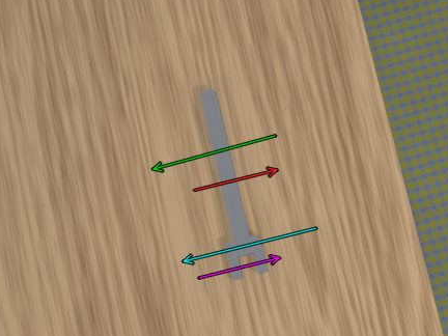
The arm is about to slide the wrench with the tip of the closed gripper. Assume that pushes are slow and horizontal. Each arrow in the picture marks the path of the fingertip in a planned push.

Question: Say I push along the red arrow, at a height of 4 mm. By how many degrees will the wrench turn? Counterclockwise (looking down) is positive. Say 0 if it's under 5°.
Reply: -36
